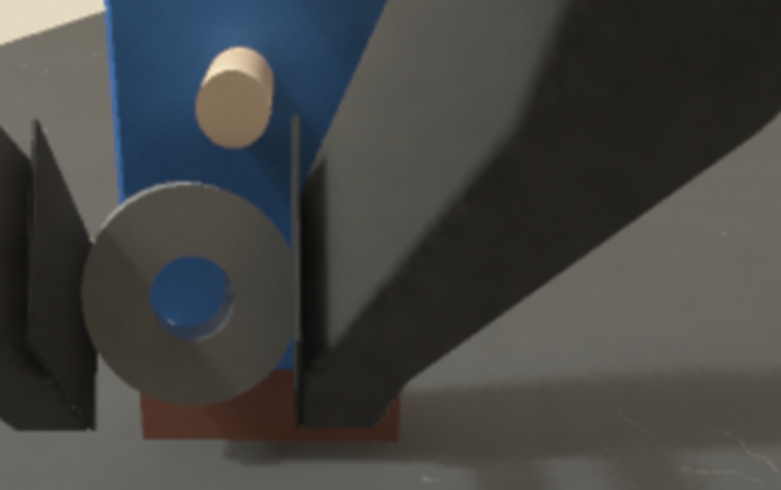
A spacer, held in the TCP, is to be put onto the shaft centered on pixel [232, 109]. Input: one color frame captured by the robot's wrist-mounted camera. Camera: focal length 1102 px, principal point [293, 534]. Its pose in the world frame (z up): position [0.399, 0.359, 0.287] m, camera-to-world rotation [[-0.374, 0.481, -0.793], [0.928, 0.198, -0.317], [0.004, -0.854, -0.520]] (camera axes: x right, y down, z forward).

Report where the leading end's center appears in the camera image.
[186, 287]
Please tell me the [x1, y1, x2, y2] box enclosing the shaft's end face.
[196, 70, 269, 147]
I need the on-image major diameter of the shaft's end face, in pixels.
78
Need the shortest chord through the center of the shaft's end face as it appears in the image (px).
73
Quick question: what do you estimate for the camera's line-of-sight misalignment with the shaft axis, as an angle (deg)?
11
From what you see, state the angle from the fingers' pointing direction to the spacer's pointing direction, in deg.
29
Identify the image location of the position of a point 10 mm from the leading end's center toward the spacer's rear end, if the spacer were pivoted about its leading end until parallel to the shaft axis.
[178, 315]
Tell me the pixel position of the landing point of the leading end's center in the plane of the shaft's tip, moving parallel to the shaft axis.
[191, 268]
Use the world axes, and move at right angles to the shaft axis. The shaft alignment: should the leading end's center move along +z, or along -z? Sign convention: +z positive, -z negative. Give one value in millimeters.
19.5
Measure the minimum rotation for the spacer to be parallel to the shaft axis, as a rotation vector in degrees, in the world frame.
[-5, 12, -9]
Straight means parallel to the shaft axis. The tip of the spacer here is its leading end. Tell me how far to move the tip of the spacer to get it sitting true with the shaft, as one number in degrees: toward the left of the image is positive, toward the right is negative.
-9°
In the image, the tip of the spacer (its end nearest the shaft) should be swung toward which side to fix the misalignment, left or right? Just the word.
right
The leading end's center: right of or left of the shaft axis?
Left
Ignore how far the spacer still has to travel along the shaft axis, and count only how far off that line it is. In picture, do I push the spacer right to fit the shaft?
Yes
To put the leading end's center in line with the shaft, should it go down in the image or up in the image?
Up
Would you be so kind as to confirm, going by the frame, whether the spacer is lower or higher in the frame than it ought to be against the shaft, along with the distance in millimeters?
Lower, 19.5 mm
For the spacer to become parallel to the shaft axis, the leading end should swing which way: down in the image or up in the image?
Up
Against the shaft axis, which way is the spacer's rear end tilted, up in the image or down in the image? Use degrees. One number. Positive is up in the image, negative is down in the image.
12
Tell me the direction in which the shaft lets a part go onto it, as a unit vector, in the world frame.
[-0.93, -0.36, 0.00]
